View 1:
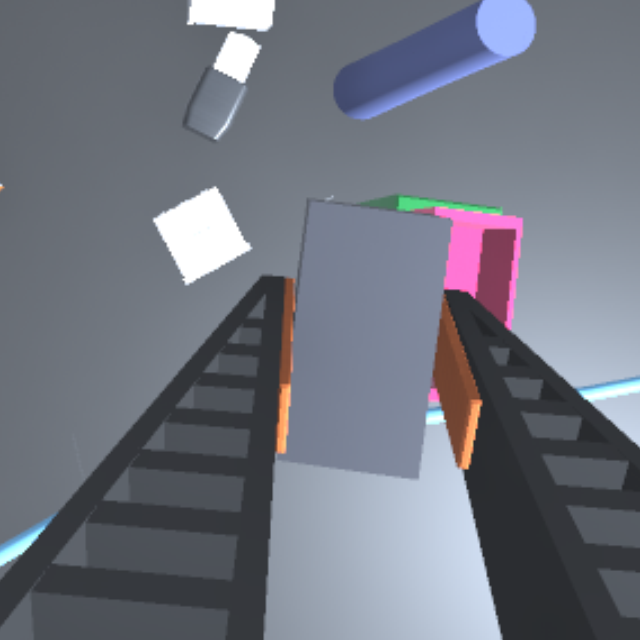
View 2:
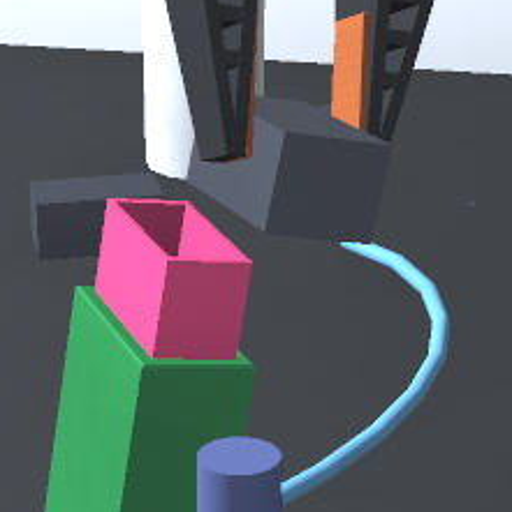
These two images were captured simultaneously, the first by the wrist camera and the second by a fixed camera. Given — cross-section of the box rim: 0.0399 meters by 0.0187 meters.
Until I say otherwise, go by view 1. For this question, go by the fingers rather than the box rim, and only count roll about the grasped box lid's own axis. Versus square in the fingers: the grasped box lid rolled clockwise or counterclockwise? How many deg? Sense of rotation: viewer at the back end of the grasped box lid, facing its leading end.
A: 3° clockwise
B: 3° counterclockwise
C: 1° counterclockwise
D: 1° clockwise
A

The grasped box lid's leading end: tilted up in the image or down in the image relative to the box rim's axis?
up

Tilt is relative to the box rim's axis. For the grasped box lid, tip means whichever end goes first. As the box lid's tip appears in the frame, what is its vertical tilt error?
Tip tilted up

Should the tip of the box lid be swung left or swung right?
It should be swung left.

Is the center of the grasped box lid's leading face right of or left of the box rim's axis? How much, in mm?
24 mm left

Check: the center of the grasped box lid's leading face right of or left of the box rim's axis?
left

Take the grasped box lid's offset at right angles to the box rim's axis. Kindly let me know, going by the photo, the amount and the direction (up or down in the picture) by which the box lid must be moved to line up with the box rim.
Up, 2 mm
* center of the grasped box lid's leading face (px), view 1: (353, 318)
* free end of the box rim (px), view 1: (468, 307)
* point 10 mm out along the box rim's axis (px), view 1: (485, 312)
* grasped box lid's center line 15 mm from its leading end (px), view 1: (360, 333)
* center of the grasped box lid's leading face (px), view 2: (274, 212)
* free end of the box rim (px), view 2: (177, 229)
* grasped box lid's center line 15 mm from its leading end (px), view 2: (288, 145)
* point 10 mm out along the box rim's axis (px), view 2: (184, 184)
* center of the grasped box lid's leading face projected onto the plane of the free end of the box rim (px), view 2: (272, 224)
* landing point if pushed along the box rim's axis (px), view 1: (351, 316)
